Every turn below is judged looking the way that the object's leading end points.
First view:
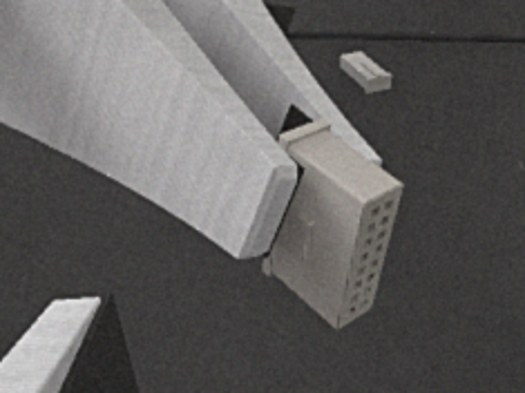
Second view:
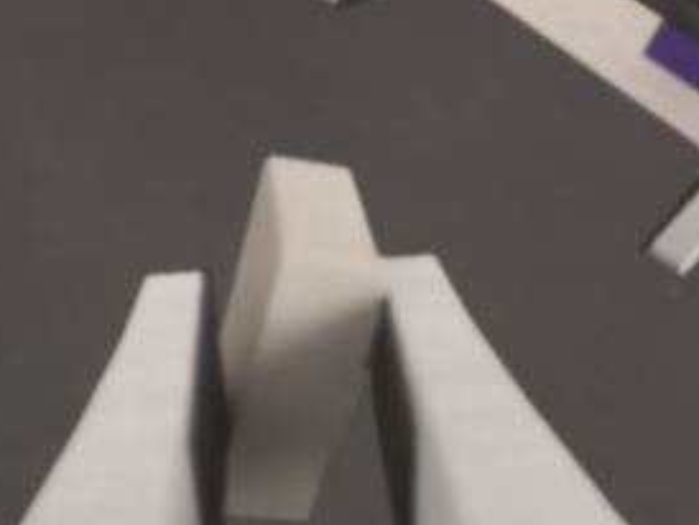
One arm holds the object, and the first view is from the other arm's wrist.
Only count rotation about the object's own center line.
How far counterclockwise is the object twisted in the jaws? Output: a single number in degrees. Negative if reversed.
-17

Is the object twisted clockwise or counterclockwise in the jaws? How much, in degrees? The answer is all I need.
clockwise, 17°
